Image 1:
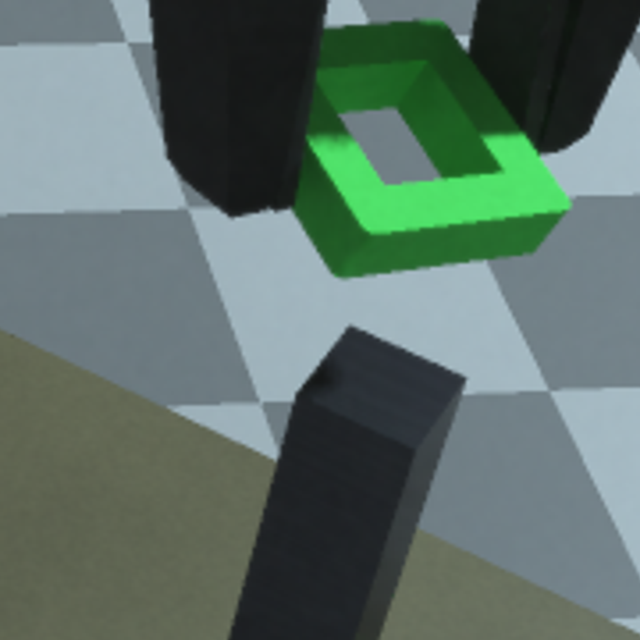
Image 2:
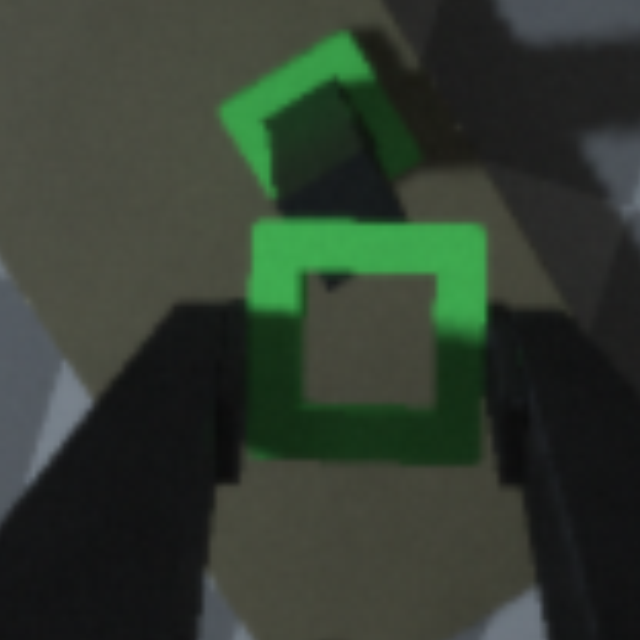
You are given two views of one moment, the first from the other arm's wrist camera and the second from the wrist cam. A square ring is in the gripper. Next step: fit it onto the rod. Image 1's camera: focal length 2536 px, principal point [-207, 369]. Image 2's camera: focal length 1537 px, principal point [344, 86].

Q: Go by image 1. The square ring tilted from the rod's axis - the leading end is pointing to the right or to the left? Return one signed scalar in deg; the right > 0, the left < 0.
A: -15
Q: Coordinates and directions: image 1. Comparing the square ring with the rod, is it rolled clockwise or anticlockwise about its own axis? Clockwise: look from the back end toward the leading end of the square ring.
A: clockwise
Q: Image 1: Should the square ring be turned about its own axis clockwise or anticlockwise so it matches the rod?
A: anticlockwise
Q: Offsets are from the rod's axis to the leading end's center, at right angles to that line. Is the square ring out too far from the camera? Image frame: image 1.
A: Yes
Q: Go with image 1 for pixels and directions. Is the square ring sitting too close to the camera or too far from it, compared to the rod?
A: Too far
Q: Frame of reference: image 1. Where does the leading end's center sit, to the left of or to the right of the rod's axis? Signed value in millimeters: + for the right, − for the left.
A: -5
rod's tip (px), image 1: [382, 385]
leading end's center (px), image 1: [373, 169]
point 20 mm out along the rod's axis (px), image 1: [452, 156]
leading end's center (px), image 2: [371, 336]
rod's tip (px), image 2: [346, 221]
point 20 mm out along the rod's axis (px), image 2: [363, 282]
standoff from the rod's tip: 15 mm
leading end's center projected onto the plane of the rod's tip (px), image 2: [357, 284]
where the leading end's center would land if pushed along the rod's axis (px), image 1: [326, 338]
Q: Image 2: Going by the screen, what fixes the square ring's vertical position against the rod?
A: Bring it higher
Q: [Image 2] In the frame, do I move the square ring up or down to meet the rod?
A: up
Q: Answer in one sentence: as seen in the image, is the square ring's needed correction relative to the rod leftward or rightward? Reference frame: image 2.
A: Its needed correction is leftward.
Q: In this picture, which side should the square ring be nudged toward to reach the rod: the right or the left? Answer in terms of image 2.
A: It should be nudged toward the left.
